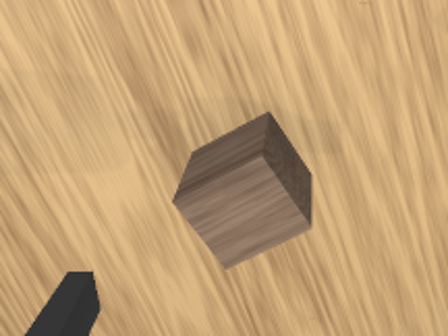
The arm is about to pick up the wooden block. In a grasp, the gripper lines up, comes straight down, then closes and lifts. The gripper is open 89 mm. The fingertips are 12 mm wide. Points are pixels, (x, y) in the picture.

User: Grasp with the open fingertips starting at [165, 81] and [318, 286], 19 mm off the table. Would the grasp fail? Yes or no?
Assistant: No
